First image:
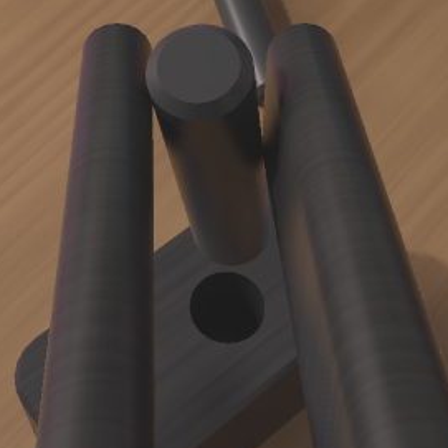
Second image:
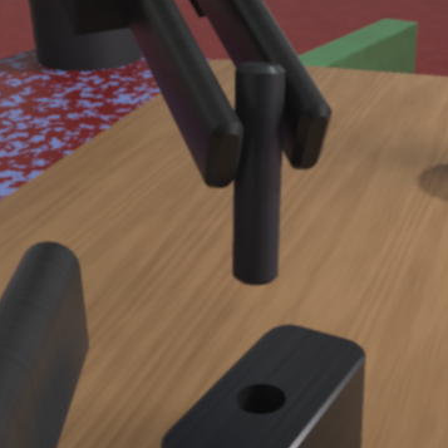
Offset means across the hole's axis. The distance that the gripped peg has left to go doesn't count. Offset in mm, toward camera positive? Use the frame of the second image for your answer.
-2.2 mm

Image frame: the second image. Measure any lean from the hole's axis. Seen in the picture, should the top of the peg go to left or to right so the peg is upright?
left

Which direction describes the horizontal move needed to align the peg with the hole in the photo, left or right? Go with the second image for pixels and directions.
Right

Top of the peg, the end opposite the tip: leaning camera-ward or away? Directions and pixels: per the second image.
Away

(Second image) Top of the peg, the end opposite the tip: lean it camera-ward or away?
Camera-ward

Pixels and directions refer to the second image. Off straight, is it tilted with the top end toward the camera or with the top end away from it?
Top away
